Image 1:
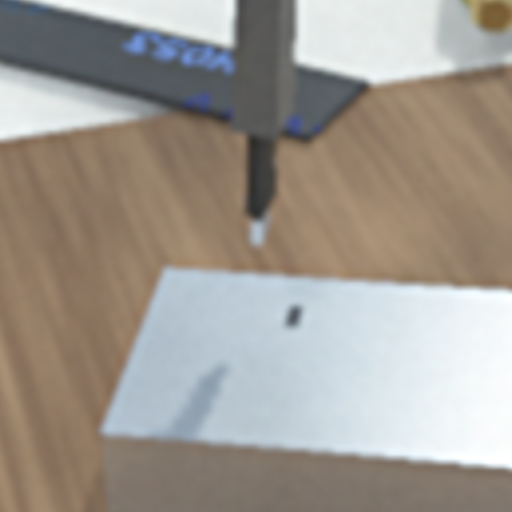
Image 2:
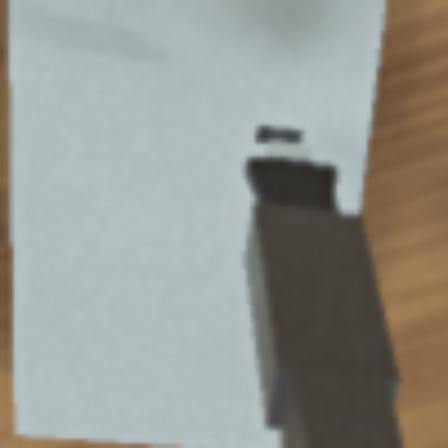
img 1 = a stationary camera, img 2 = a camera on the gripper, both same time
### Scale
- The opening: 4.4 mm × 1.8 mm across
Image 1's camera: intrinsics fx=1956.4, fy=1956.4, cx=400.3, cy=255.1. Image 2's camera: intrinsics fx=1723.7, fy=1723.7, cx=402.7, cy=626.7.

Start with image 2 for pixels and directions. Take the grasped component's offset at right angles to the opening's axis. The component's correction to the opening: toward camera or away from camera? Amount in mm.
Away from camera, 3.8 mm.

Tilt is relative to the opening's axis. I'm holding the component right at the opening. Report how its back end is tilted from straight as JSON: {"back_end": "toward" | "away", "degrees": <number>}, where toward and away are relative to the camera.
{"back_end": "away", "degrees": 2.8}

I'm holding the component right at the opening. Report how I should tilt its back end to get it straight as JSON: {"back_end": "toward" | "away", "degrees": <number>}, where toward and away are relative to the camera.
{"back_end": "toward", "degrees": 2.8}

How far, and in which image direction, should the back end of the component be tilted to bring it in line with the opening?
4.0° to the left
